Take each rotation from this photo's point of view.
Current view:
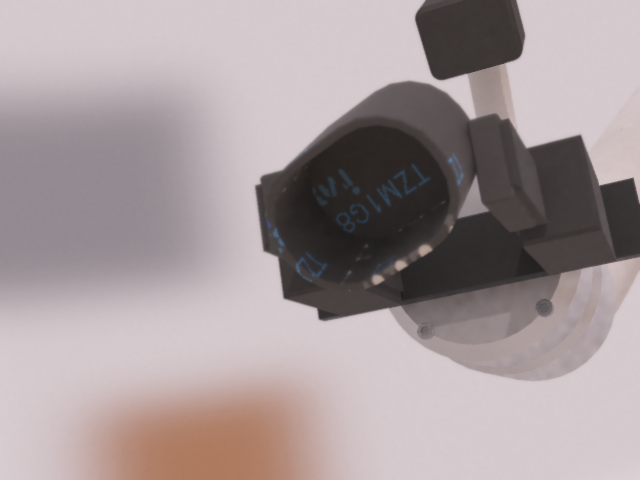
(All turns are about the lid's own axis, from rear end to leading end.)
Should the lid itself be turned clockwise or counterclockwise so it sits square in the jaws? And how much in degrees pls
20° clockwise
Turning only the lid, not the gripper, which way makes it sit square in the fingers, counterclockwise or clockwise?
Clockwise
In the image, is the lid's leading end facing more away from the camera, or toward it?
Toward
